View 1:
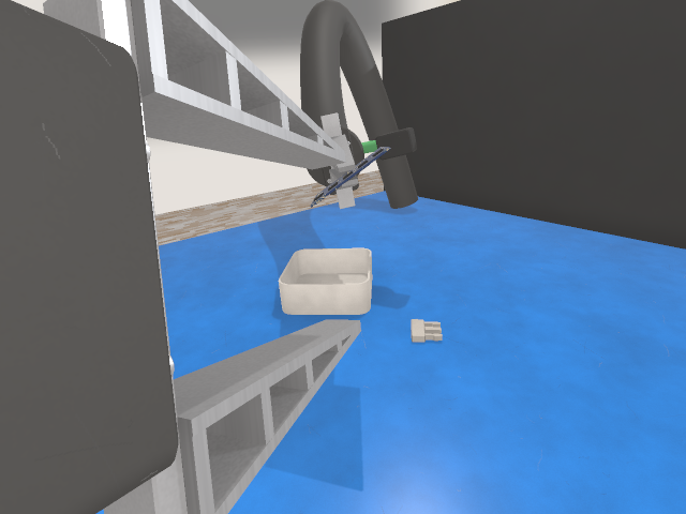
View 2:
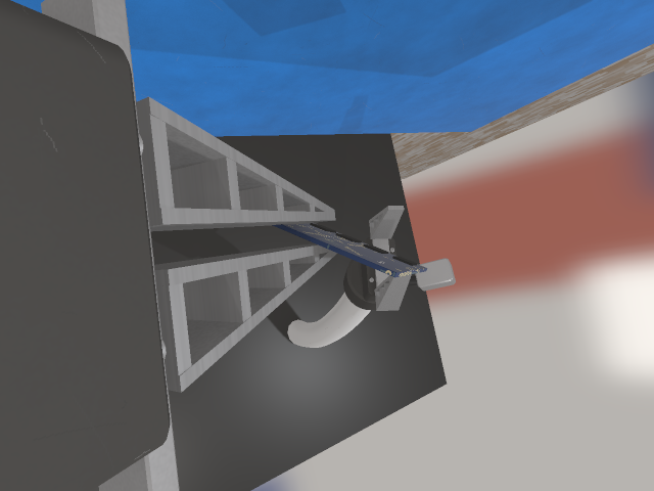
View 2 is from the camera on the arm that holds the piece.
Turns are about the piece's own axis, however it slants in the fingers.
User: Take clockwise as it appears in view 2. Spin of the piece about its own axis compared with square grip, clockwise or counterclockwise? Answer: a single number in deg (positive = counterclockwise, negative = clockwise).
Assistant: -25

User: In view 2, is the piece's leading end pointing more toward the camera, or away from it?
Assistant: Away

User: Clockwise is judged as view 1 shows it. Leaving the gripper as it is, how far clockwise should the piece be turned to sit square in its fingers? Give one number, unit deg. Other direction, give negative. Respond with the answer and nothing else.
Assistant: +25

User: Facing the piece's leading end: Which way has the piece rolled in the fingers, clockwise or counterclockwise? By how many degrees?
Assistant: 25° counterclockwise

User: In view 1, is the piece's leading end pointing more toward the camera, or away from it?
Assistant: Toward

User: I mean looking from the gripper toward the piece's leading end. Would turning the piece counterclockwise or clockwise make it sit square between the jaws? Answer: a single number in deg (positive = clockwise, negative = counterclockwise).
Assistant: -25
